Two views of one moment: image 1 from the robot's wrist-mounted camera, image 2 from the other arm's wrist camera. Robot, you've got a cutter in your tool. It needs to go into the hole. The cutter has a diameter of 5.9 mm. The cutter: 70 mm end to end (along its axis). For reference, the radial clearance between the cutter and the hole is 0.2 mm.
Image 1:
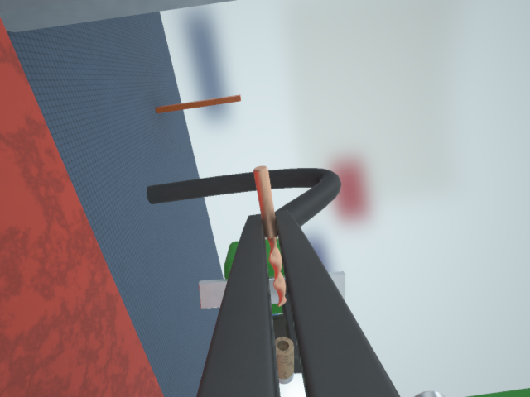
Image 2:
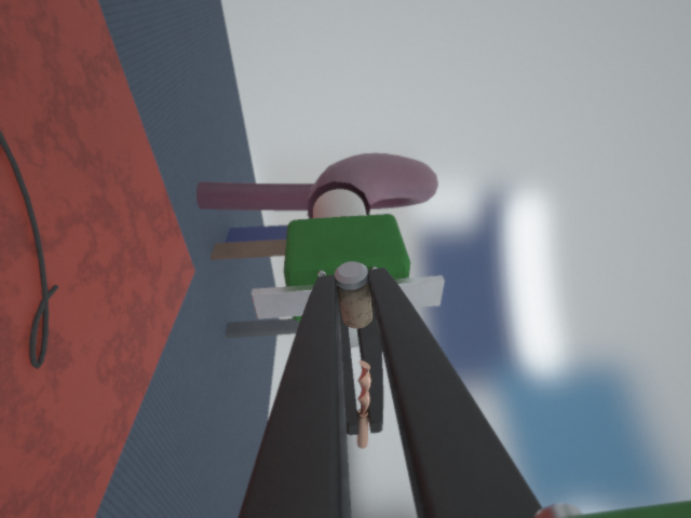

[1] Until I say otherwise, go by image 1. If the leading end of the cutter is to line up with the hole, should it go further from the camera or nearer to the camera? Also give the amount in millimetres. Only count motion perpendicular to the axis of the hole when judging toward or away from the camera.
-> 0 mm
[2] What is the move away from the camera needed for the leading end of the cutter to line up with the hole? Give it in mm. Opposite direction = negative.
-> 0
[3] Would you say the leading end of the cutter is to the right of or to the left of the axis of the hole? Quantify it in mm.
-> 0 mm
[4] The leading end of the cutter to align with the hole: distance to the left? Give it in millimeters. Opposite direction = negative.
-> 0
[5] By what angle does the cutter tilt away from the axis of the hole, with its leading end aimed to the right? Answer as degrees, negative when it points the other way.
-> 6.1
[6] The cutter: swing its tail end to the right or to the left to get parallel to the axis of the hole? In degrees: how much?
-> right, 6.1°
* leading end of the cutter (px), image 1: (282, 302)
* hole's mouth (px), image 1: (283, 345)
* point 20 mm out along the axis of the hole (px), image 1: (282, 316)
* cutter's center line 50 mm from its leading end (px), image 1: (267, 211)
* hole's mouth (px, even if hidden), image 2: (357, 317)
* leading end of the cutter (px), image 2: (364, 364)
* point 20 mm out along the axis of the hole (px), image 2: (362, 350)
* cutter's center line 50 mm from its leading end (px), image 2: (362, 425)
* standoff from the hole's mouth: 29 mm
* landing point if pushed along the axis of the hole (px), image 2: (357, 317)
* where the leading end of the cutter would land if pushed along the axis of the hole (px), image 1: (283, 345)
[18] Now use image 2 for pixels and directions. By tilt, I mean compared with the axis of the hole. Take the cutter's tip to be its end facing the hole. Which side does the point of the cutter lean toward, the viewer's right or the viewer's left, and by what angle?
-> The viewer's right, 6.1°
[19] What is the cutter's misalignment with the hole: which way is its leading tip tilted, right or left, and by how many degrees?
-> Right, 6.1 degrees
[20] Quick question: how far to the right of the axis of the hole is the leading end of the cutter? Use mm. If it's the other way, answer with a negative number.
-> 0
